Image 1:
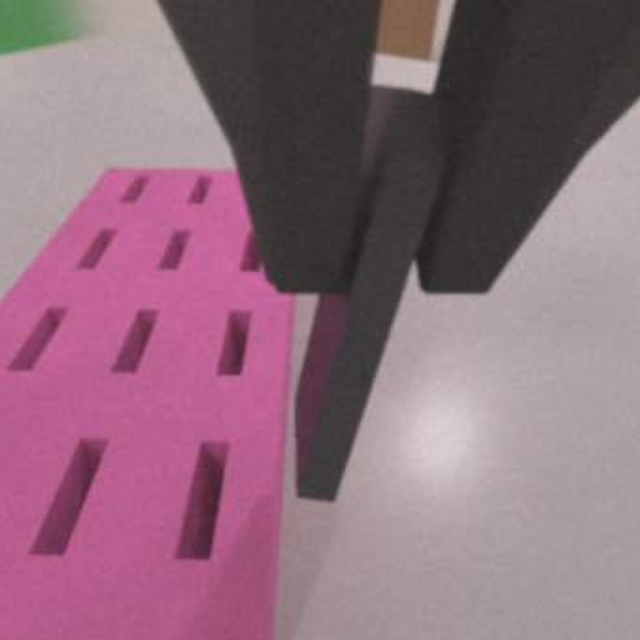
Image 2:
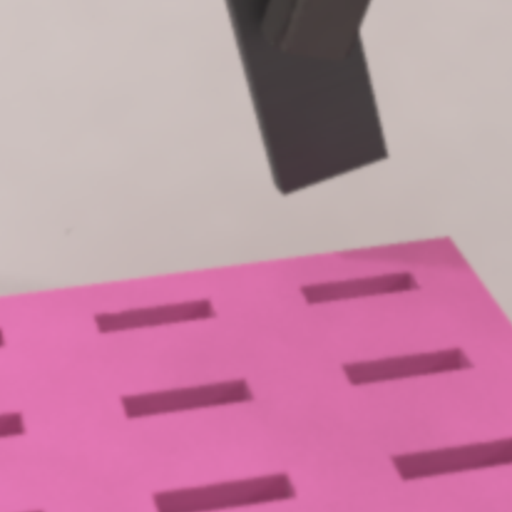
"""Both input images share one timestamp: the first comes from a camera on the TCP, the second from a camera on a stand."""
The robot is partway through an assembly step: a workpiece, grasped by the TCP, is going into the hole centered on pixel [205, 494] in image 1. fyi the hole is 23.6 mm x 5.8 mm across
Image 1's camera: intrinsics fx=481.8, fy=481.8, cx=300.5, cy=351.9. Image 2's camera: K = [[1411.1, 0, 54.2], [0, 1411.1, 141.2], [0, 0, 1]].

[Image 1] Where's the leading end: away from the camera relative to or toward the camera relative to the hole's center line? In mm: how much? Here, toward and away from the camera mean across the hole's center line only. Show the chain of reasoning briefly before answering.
Image 1: leading end at (311, 445), hole at (205, 494)
Image 2: leading end at (331, 172), hole at (360, 286)
Let g be the gap along the axis, d the offset away from image 1's camera, and s the offset to the right in image 1
s ≈ 18.8 mm
In image 1 it looks 2.1 mm out along the axis: 0.53 g + 0.83 d - 0.16 s = 2.1
In image 2 it looks 22.5 mm out along the axis: 0.8 g - 0.35 d + 0.49 s = 22.5
Solving: g = 15.1 mm, d = -3.5 mm
Answer: toward, 3.5 mm
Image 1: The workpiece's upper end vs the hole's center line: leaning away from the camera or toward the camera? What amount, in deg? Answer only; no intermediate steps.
away, 11 degrees
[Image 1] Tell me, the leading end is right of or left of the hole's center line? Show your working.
Leading end at (311, 445), hole at (205, 494)
Gap along the axis ≈ 15.2 mm
Pushed straight in, it lands at (310, 495)
Its miss has a component of 104.7 px right
Scale that way ≈ 5.58 px/mm
Offset = 104.7 / 5.58 = 18.8 mm
Answer: right
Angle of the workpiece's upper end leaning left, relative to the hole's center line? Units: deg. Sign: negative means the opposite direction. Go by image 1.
-13
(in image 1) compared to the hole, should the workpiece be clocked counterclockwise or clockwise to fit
clockwise
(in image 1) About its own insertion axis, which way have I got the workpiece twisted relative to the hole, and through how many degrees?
Counterclockwise, through 2 degrees.
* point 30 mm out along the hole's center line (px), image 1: (175, 379)
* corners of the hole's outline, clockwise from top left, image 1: (200, 440), (230, 441), (210, 559), (174, 558)
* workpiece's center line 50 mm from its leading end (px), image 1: (406, 96)
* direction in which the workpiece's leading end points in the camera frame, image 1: [-0.20, 0.85, 0.48]
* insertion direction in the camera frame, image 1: [0.00, 0.73, 0.68]
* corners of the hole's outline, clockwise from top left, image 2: (298, 285), (410, 270), (421, 288), (308, 303)
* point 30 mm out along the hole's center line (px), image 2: (373, 160)
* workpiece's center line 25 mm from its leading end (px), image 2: (304, 63)
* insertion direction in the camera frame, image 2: [0.03, 0.85, 0.53]
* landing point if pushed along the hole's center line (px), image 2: (326, 232)
